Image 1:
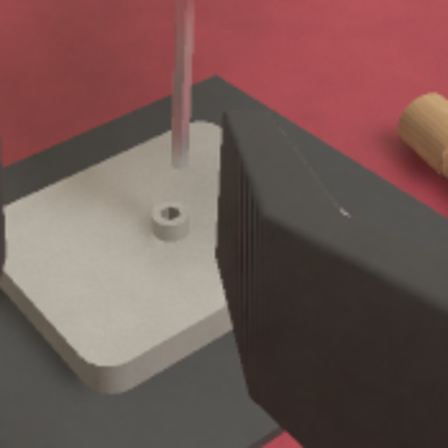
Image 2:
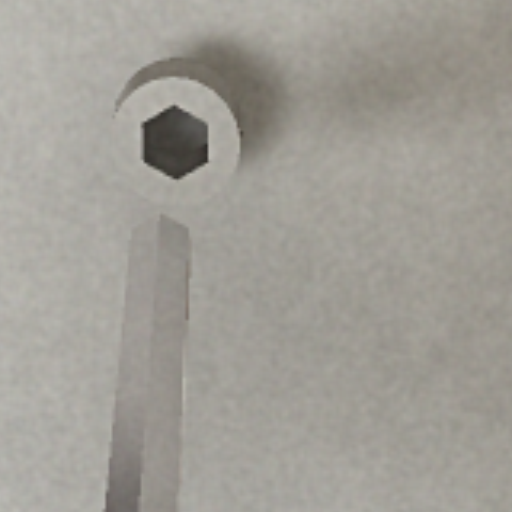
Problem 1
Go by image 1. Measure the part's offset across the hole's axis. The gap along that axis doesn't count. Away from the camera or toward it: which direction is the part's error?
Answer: Away from the camera.
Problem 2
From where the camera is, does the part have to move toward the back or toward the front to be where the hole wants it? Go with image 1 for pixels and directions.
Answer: front
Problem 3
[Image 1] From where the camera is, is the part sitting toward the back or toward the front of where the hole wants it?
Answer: back
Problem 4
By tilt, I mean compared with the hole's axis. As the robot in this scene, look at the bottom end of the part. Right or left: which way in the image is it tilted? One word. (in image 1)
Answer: left
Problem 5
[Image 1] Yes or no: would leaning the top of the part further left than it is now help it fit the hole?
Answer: yes
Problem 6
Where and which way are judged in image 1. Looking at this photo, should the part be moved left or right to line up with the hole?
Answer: It should be moved left.
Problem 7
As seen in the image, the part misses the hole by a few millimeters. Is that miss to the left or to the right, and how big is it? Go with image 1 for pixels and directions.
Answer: To the right, 2.4 mm
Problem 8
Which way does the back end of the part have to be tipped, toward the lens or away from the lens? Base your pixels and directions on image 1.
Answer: Toward the lens
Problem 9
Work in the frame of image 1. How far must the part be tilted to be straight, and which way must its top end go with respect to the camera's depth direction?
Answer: 3.5 degrees, top end toward the camera
